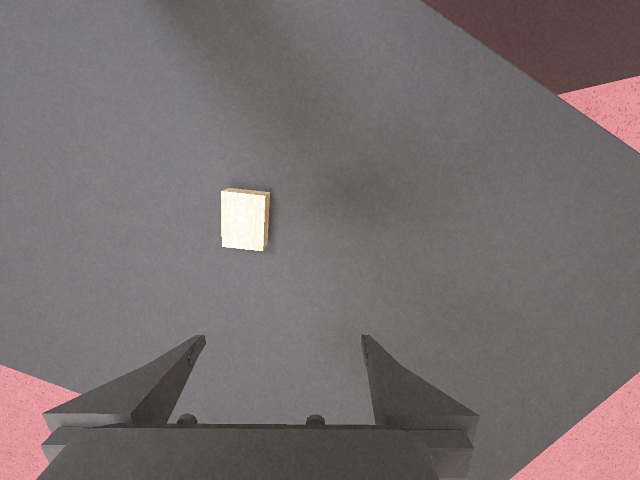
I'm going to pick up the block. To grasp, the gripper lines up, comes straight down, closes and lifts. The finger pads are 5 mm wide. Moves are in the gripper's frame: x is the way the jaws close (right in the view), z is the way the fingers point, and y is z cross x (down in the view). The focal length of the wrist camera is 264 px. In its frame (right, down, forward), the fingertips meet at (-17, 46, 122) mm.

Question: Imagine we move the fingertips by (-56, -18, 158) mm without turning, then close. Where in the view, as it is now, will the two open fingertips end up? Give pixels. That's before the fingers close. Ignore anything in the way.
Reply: (214, 218) and (285, 217)

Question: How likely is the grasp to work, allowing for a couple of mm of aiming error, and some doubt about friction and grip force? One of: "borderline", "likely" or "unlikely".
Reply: likely
